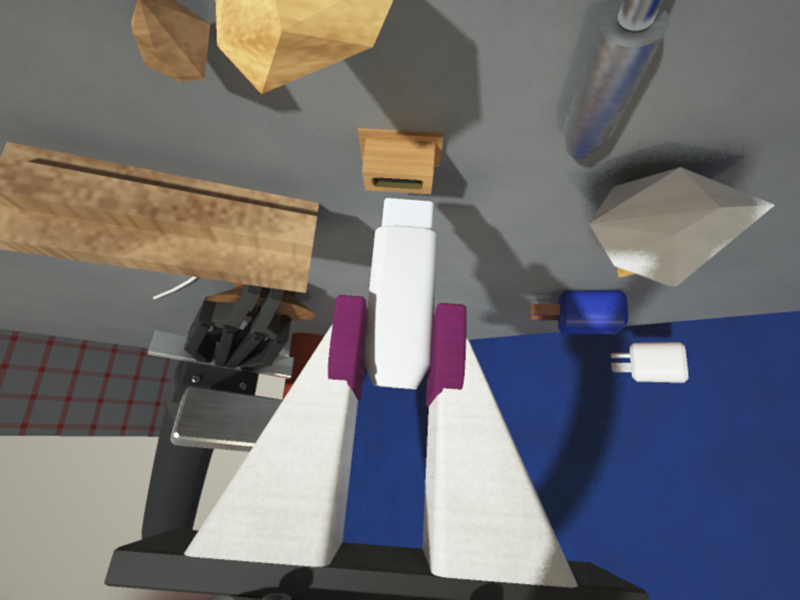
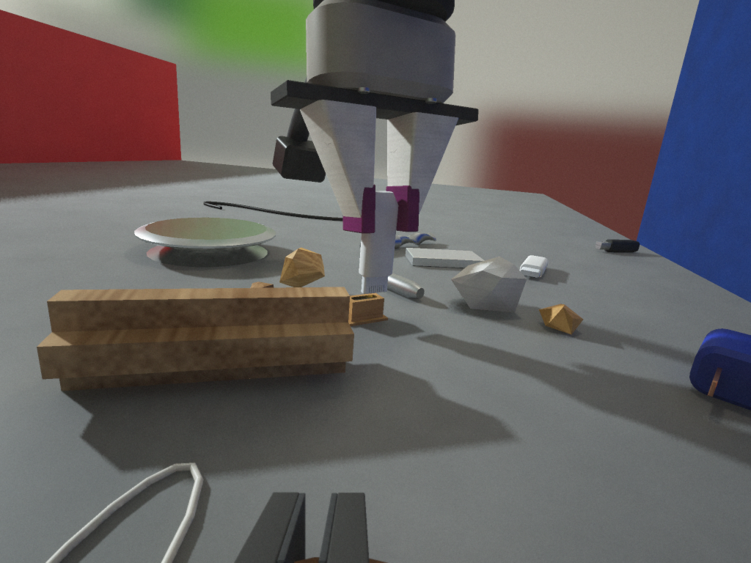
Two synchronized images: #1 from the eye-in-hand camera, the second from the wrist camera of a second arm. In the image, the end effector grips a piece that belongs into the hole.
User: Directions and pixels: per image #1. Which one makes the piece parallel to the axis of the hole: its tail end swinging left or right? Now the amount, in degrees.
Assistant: 0.0°
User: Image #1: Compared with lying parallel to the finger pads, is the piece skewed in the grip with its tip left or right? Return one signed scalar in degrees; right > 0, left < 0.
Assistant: 0.0
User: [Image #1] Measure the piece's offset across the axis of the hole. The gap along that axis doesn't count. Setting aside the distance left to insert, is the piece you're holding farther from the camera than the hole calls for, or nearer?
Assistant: Farther
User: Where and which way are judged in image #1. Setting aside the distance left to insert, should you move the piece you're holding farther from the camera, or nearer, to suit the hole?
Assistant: Nearer
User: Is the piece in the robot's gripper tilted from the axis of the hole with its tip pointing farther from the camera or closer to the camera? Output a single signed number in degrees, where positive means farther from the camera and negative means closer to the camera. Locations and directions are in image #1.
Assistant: 0.0
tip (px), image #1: (409, 203)
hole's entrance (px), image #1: (397, 183)
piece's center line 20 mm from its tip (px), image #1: (403, 271)
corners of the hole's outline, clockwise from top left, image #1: (370, 176), (424, 180), (423, 189), (372, 186)
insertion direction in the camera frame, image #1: [0.08, -0.96, 0.26]
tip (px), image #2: (374, 291)
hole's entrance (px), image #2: (364, 297)
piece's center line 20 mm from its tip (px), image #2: (377, 253)
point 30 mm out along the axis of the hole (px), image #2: (368, 239)
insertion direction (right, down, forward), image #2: [-0.08, 0.95, 0.30]
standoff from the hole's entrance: 3.8 mm
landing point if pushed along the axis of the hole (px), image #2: (373, 298)
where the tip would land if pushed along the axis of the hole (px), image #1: (410, 190)
